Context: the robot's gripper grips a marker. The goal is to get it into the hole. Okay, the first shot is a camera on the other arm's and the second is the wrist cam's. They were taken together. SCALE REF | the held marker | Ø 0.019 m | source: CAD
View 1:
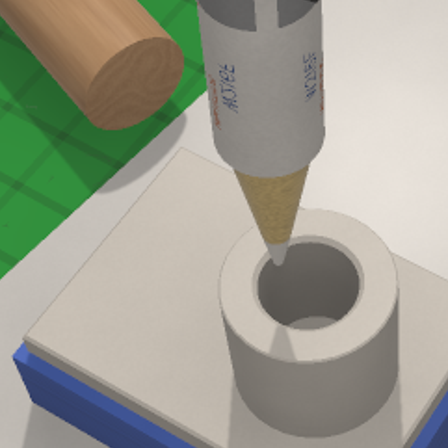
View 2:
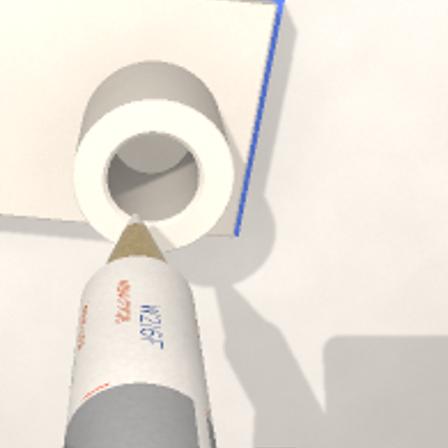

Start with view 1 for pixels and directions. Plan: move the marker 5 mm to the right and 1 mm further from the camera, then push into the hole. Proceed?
Yes. It's already straight, so go ahead.
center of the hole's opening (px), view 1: (308, 282)
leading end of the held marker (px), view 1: (278, 261)
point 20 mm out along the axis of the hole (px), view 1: (302, 226)
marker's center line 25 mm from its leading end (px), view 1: (272, 182)
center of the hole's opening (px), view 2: (153, 181)
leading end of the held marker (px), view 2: (135, 217)
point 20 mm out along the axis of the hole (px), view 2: (154, 219)
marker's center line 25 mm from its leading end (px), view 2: (136, 270)
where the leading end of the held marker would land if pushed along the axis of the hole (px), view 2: (135, 197)
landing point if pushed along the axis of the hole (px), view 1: (282, 290)
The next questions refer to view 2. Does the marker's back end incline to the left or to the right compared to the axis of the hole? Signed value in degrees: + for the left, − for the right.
-0.8
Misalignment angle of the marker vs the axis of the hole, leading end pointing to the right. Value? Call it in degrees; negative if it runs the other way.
-0.8
